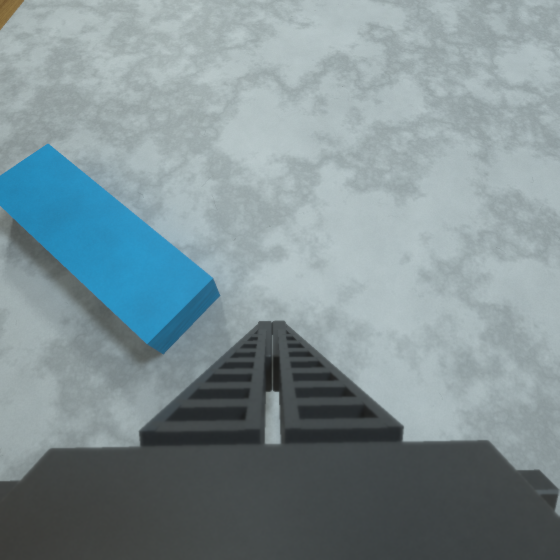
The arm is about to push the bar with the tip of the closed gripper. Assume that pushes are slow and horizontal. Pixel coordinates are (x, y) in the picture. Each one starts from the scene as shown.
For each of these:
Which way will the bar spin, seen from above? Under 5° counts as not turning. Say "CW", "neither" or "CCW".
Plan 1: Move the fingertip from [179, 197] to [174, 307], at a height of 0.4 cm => CW
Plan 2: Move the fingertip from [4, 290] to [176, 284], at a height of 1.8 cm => CCW
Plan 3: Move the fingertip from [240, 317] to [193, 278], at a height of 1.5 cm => neither
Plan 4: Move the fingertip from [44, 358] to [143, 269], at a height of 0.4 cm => CCW
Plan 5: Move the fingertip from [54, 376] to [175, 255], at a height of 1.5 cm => CCW
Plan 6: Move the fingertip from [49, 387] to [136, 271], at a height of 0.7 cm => CCW
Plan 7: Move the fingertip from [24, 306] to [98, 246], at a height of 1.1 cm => neither
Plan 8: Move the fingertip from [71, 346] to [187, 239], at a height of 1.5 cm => CCW
